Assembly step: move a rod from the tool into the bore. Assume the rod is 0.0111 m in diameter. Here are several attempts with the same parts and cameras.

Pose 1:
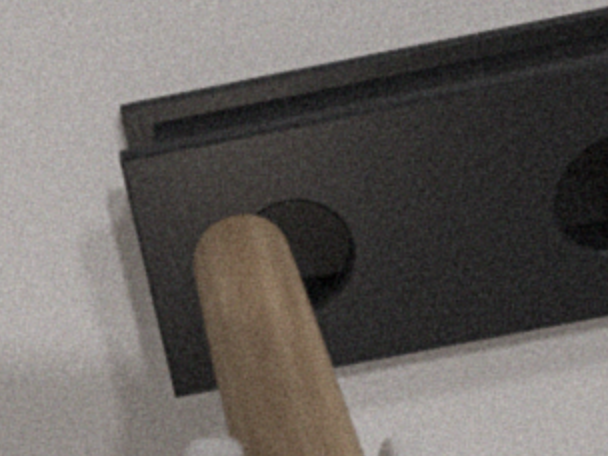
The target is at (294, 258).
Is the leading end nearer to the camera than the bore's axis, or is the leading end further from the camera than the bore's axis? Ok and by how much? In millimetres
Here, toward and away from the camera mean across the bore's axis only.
nearer, 1.2 mm

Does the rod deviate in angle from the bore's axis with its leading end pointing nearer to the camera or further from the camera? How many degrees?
nearer, 1 degree

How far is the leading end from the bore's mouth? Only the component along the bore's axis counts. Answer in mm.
0.4 mm

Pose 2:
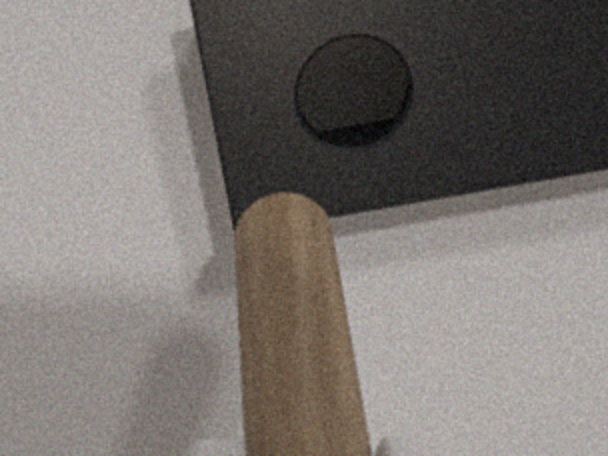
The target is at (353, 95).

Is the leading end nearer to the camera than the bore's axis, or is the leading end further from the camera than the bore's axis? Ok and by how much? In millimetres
further, 7.9 mm

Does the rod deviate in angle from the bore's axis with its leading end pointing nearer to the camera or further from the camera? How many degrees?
0 degrees

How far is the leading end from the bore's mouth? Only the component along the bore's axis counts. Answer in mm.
16.9 mm

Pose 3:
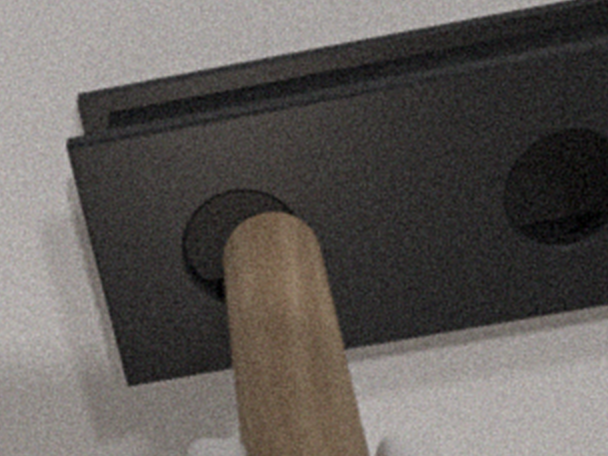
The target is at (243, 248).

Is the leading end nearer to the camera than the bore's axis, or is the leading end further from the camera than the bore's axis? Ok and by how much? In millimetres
further, 1.0 mm

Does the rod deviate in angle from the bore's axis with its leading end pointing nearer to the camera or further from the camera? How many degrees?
nearer, 1 degree

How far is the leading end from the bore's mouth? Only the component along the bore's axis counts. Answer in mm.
1.2 mm

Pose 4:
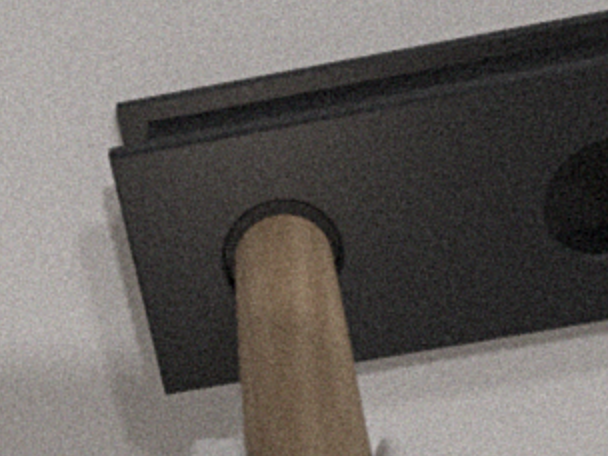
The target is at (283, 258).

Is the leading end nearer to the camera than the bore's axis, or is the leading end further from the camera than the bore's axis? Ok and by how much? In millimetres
0.0 mm

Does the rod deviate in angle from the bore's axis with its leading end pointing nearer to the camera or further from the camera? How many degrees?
0 degrees

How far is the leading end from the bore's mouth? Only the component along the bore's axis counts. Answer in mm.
1.0 mm

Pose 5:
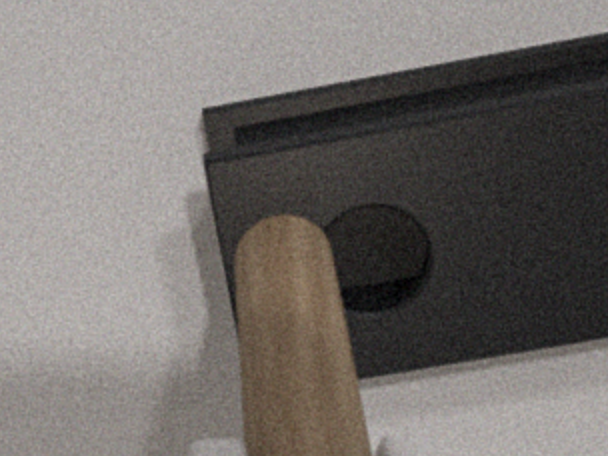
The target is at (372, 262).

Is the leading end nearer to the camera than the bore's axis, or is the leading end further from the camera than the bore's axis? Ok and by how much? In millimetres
nearer, 3.1 mm

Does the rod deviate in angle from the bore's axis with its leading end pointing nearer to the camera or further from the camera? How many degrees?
0 degrees

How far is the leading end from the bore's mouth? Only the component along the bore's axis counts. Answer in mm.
1.6 mm

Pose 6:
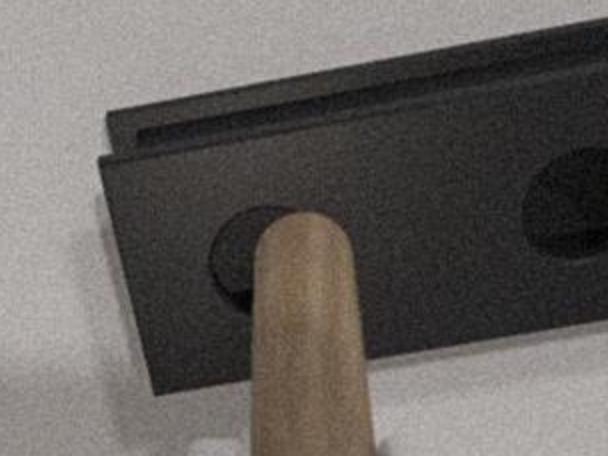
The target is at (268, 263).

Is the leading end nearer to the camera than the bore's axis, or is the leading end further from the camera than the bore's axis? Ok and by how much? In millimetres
nearer, 1.8 mm

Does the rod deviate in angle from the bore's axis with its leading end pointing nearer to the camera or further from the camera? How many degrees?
0 degrees

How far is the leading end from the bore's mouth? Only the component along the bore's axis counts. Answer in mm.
4.3 mm

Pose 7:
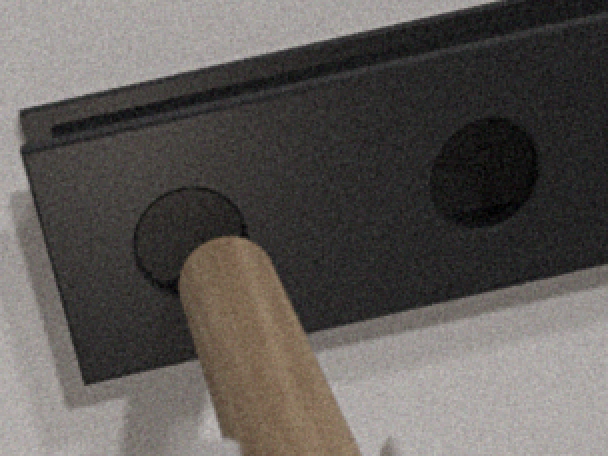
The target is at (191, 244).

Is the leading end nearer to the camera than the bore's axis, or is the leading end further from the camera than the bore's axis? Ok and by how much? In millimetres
further, 2.0 mm

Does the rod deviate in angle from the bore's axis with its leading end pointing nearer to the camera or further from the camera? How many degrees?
0 degrees

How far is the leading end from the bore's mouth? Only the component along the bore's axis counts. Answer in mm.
10.3 mm

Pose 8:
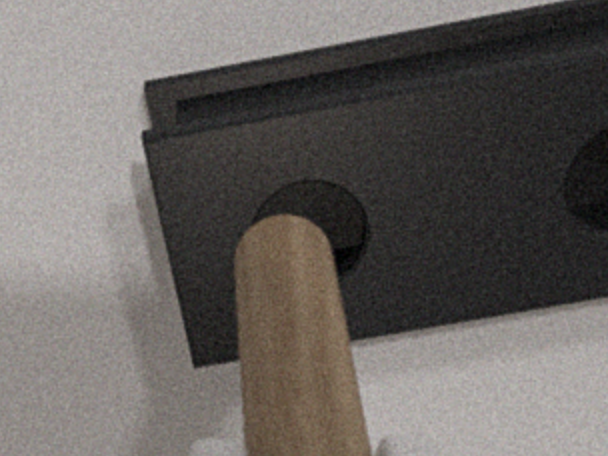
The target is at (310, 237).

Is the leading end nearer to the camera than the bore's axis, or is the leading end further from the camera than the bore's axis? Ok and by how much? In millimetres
nearer, 0.6 mm

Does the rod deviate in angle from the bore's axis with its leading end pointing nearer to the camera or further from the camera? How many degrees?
further, 3 degrees

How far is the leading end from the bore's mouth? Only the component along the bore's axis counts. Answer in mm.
6.3 mm
